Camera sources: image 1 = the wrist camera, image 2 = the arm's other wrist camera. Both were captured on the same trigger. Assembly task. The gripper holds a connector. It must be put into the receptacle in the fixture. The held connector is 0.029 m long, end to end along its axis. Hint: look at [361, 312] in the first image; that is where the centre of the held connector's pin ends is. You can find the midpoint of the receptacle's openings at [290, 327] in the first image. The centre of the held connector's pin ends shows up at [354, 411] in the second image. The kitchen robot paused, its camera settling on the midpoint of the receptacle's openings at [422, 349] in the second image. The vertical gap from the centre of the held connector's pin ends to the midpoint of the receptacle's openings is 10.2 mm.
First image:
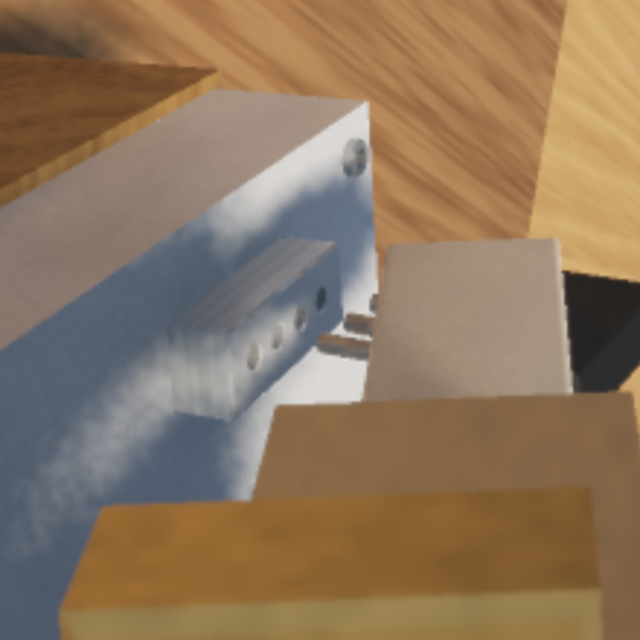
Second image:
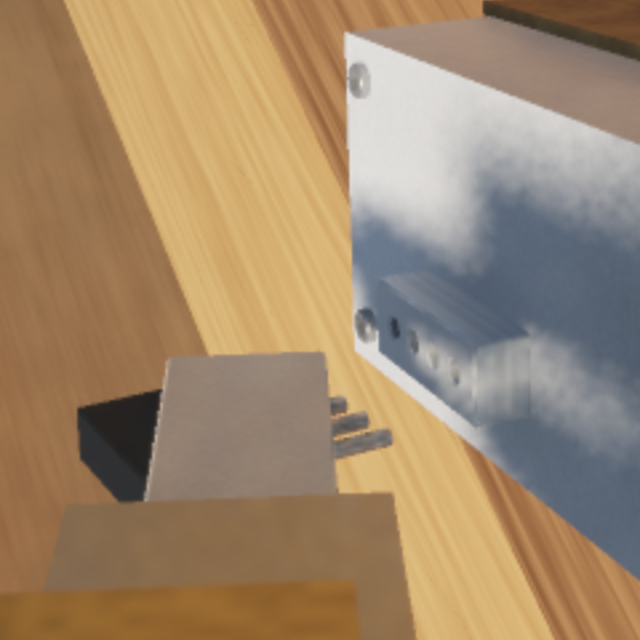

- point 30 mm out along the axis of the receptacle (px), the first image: [555, 362]
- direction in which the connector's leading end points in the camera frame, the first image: [-0.90, -0.05, 0.42]
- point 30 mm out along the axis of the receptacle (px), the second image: [174, 396]
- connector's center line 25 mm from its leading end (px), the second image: [146, 462]
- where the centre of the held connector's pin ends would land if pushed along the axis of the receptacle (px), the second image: [436, 395]
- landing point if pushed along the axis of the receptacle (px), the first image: [273, 301]
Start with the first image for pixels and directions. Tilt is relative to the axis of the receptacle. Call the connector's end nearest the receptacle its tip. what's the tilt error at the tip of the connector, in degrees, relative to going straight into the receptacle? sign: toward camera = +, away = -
-4°
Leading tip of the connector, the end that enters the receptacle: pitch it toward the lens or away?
Toward the lens
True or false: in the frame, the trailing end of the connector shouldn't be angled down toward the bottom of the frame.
True
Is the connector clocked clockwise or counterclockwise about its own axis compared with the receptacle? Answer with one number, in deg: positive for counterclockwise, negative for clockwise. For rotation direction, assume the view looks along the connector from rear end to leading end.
0
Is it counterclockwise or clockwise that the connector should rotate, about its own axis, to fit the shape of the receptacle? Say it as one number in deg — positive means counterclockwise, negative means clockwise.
0
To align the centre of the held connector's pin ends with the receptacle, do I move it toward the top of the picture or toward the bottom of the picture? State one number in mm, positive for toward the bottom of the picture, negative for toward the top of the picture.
2.4
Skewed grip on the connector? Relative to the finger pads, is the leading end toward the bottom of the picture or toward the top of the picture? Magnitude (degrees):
0°
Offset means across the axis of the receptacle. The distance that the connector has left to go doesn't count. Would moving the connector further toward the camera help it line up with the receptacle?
No
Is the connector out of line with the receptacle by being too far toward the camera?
Yes
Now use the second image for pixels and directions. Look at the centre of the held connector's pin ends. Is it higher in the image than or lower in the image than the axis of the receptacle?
lower
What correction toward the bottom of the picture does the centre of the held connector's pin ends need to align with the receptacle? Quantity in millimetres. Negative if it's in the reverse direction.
-5.3
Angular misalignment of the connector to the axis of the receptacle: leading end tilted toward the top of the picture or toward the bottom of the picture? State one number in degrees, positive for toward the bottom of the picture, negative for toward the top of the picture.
-2
